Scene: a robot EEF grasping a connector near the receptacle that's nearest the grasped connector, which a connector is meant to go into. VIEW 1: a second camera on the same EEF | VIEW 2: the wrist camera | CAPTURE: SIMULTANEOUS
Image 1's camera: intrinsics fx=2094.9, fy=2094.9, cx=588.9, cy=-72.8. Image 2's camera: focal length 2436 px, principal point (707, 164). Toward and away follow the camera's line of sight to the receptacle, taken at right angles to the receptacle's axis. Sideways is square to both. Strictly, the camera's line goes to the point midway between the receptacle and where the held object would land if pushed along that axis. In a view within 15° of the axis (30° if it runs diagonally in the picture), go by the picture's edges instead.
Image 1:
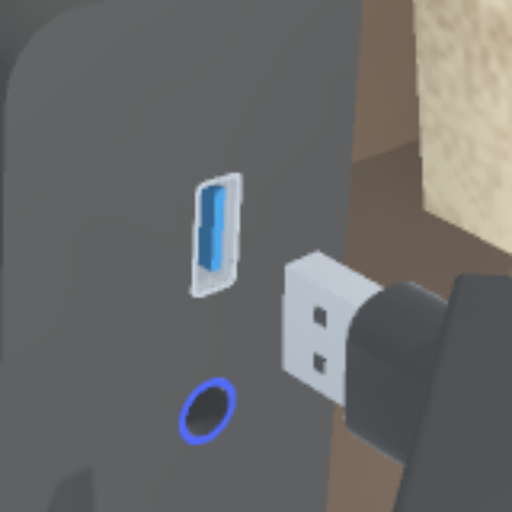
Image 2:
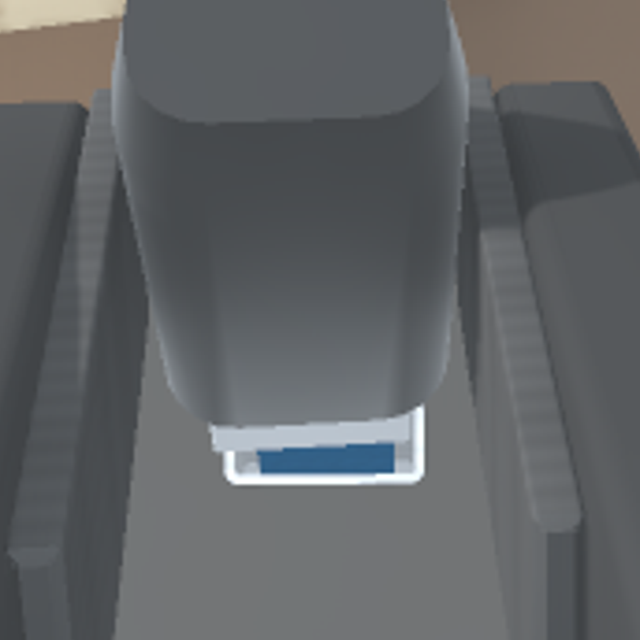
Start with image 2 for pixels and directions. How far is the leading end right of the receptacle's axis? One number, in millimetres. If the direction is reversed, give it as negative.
-0.8

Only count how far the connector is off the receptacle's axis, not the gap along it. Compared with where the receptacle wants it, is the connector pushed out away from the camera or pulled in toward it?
Pulled in

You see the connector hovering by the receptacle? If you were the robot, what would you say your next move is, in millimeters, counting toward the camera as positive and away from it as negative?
-4.3 mm

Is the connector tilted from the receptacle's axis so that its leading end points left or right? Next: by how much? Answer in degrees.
0 deg

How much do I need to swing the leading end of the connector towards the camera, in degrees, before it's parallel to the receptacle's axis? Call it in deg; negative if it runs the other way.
0

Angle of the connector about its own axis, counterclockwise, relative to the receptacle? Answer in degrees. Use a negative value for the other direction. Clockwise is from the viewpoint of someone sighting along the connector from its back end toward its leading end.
3

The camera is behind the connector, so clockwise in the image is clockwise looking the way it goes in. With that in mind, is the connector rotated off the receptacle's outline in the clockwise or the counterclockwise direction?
It's rotated off in the counterclockwise direction.
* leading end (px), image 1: (299, 309)
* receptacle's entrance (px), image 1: (216, 235)
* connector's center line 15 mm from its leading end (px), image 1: (402, 370)
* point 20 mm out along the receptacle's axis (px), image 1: (341, 307)
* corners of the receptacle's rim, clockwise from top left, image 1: (200, 188), (237, 176), (231, 280), (195, 293)
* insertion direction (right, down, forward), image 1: [-0.74, -0.27, 0.61]
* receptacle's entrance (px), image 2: (325, 441)
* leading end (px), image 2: (311, 413)
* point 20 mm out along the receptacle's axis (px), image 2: (320, 339)
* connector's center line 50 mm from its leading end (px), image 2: (288, 37)
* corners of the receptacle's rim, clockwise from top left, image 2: (236, 409), (415, 407), (415, 474), (234, 476)
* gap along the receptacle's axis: 18.5 mm
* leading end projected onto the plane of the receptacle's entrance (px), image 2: (317, 501)
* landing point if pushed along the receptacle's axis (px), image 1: (184, 242)
